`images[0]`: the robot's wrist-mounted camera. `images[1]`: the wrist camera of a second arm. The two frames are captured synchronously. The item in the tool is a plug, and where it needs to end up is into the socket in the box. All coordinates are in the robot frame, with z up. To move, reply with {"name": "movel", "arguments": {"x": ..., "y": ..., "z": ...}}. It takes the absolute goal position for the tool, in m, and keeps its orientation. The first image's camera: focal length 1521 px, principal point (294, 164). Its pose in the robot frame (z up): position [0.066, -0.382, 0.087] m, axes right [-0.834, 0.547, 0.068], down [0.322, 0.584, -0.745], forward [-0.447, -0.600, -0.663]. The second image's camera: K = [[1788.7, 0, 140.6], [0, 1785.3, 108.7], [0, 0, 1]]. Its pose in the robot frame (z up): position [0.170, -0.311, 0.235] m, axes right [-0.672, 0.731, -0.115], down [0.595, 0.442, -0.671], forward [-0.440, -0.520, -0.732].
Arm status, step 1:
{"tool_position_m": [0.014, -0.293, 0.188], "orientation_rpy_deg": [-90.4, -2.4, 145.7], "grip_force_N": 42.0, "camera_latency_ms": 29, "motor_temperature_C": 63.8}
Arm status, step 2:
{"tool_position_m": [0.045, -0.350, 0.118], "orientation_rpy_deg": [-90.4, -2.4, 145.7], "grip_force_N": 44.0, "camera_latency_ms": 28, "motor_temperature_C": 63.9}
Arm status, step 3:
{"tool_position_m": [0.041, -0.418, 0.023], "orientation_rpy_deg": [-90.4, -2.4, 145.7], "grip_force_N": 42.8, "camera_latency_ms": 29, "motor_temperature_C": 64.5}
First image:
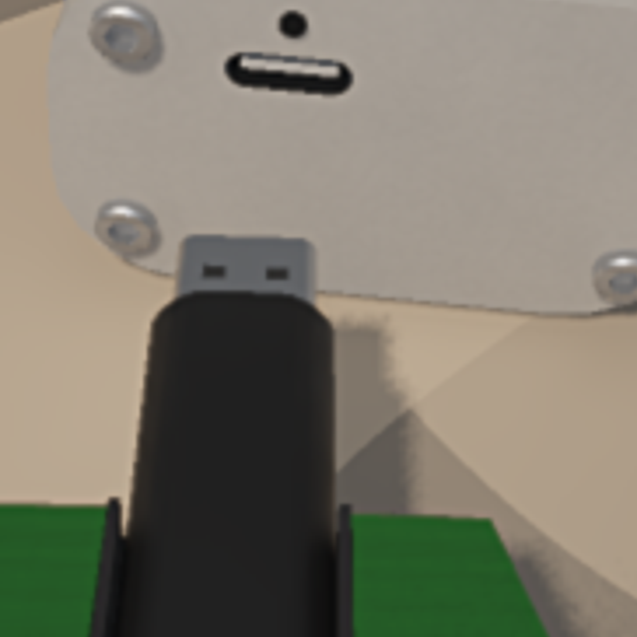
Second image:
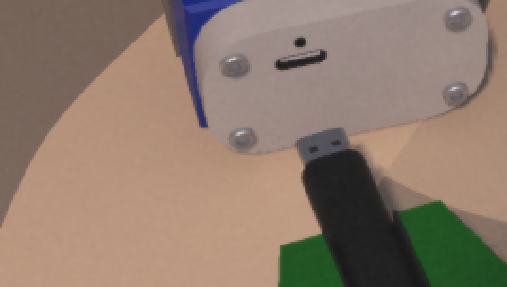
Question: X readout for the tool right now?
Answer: 0.041 m

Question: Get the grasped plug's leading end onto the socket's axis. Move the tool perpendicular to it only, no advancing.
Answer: {"name": "movel", "arguments": {"x": 0.040, "y": -0.417, "z": 0.023}}

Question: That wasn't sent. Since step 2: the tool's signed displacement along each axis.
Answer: [-0.004, -0.068, -0.095]

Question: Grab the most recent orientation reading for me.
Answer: [-90.4, -2.4, 145.7]
